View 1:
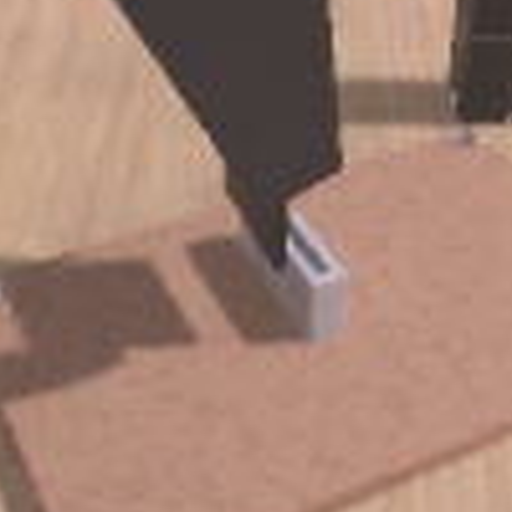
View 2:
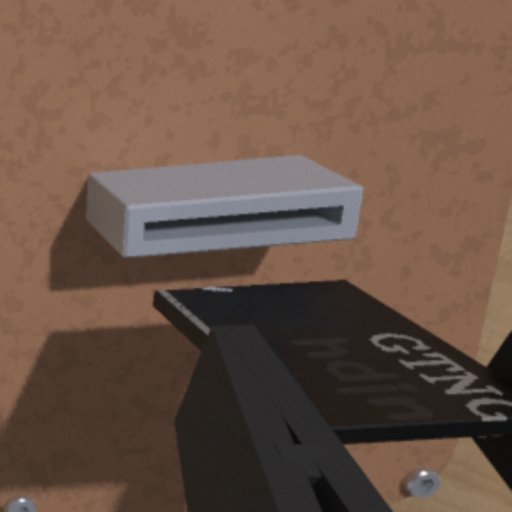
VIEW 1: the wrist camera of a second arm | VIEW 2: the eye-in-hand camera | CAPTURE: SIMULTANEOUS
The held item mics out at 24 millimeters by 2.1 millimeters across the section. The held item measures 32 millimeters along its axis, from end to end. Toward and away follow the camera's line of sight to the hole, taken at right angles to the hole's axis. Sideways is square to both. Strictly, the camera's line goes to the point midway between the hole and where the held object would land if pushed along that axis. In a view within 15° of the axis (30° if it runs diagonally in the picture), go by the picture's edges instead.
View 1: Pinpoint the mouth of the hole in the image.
(291, 231)

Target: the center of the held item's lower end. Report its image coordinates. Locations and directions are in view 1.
(252, 226)

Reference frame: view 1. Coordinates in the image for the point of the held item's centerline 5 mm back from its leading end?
(253, 205)

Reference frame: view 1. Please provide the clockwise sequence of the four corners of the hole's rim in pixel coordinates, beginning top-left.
(255, 194), (268, 191), (330, 270), (317, 274)

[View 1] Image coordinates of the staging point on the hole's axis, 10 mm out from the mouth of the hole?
(292, 188)

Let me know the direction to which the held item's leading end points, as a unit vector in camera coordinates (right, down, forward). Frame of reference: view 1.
[-0.04, 0.83, 0.56]

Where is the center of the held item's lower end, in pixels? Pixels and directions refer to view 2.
(247, 292)

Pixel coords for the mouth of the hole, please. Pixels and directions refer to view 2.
(242, 223)

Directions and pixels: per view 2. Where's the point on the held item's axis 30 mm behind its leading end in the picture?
(418, 420)

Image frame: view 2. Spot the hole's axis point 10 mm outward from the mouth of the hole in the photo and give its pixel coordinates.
(285, 253)

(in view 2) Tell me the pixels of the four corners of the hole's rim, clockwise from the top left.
(144, 222), (343, 205), (340, 224), (142, 241)

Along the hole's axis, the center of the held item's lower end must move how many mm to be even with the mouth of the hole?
3.8 mm

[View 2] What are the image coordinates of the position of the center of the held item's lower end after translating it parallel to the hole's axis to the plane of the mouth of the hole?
(232, 279)

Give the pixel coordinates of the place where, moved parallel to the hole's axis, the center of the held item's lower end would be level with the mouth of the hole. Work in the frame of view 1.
(252, 242)

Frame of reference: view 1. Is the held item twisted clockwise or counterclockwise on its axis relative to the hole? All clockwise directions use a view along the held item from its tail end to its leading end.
clockwise

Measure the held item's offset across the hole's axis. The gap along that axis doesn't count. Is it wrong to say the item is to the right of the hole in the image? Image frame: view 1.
Yes

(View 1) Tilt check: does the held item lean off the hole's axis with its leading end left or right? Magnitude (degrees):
left, 1°

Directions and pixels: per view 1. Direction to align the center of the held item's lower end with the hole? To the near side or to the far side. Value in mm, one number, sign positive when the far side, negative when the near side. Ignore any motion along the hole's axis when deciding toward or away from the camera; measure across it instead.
3.2

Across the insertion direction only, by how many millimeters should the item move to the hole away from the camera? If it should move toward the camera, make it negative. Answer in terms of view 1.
+3.2 mm

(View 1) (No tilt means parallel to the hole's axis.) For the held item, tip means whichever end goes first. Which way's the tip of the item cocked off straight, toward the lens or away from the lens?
Away

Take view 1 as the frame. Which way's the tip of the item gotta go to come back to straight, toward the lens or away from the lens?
Toward

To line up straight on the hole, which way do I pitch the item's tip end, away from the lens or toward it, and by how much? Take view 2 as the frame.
Away from the lens, 2°
